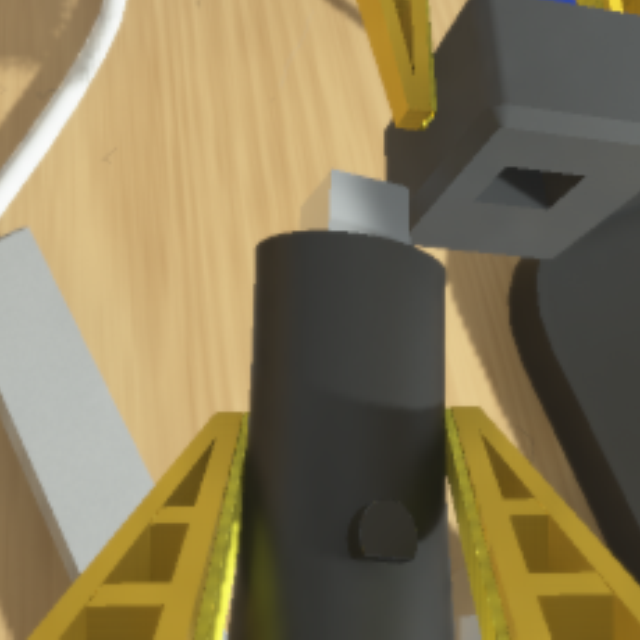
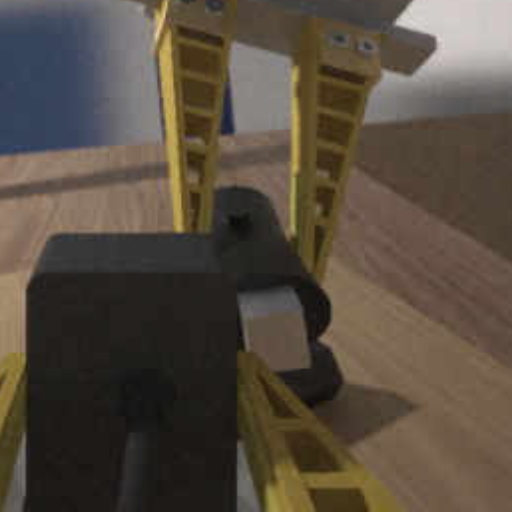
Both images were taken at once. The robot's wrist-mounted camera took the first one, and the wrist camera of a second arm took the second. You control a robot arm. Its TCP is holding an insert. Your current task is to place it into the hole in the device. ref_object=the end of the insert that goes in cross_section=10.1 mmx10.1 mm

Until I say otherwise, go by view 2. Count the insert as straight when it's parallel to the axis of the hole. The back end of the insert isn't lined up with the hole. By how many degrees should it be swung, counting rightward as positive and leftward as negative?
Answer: -3°
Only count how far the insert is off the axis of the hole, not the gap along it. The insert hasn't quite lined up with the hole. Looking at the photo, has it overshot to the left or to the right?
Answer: It has overshot to the right.
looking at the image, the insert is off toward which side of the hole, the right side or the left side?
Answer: the right side
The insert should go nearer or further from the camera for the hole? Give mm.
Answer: Nearer, 9 mm.
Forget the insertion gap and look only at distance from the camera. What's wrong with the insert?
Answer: Too far from the camera.
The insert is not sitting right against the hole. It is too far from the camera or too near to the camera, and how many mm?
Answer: Too far from the camera, by 9 mm.
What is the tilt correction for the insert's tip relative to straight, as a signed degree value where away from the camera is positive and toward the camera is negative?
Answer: -3°
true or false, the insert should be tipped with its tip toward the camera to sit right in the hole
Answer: true
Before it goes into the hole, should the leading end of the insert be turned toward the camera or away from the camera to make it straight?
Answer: toward
